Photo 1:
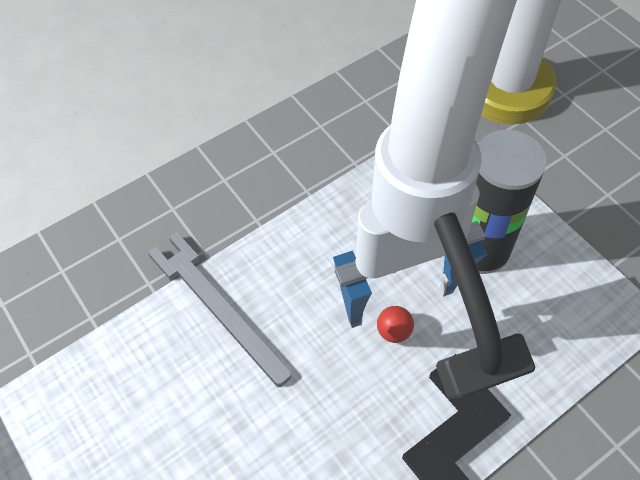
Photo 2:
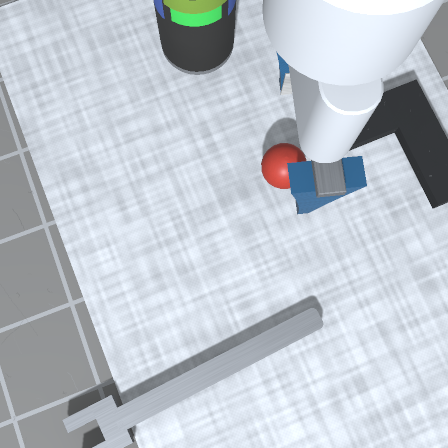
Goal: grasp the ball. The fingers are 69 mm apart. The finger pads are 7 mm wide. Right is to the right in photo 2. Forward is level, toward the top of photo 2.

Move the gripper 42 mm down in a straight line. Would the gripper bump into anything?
No.
